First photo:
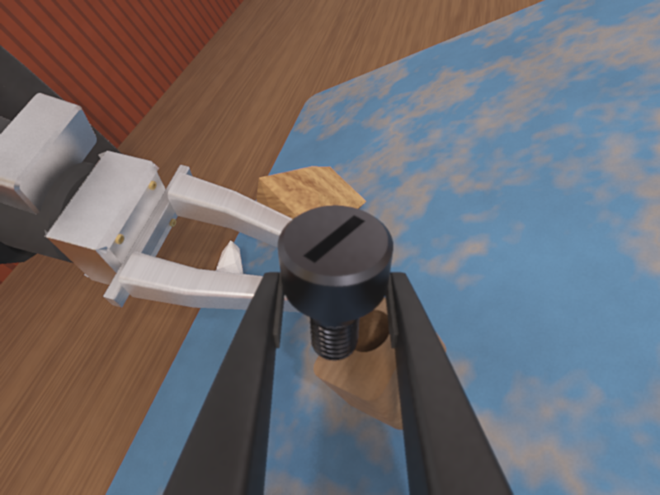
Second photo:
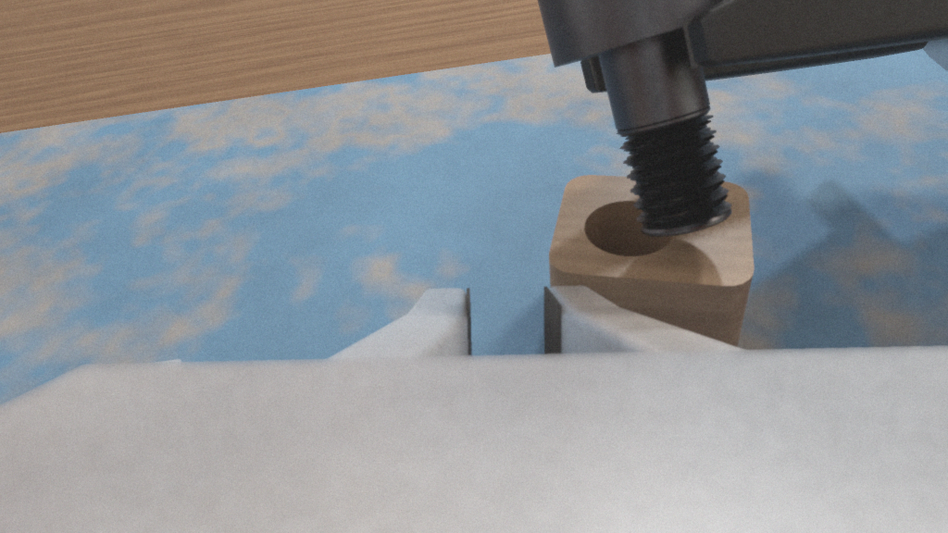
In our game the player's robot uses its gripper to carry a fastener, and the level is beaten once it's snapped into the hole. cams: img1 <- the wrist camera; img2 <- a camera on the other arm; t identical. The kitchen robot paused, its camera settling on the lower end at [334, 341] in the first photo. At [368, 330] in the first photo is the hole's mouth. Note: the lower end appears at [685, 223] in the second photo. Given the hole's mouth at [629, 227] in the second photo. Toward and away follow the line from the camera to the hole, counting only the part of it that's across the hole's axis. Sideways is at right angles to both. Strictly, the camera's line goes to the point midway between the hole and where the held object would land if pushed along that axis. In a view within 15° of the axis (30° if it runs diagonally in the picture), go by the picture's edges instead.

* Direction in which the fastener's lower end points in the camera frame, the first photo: [0.00, 0.72, 0.69]
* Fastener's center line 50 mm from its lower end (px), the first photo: [335, 257]
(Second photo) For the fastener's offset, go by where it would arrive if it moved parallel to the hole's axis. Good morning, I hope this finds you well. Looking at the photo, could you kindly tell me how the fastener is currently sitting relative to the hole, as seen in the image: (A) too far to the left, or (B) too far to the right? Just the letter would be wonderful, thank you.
B
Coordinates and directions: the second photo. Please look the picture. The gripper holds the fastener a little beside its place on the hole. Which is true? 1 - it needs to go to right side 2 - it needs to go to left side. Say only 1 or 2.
2
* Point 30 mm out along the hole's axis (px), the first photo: [334, 290]
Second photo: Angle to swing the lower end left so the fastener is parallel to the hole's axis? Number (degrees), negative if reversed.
+17
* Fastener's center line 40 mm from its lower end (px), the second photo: [644, 36]
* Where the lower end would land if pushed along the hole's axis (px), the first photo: [343, 350]
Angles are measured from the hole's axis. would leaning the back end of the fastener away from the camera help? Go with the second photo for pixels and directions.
no
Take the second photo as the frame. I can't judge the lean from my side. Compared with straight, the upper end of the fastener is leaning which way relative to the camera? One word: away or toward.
away
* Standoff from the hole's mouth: 7.7 mm
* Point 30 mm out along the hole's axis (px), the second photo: [635, 113]
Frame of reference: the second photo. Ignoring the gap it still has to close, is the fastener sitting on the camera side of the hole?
Yes
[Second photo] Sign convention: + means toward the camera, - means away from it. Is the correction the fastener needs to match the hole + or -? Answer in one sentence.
The correction is -.
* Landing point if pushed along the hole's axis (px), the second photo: [682, 250]
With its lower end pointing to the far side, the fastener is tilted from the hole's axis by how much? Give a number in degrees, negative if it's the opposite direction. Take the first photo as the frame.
+17
